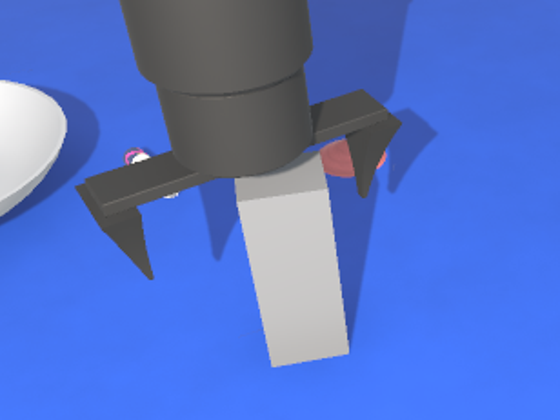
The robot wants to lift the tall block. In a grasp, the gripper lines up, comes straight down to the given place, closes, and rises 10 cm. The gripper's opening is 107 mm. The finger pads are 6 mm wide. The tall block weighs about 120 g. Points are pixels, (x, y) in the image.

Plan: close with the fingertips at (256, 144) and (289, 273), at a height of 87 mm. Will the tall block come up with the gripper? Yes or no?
Yes
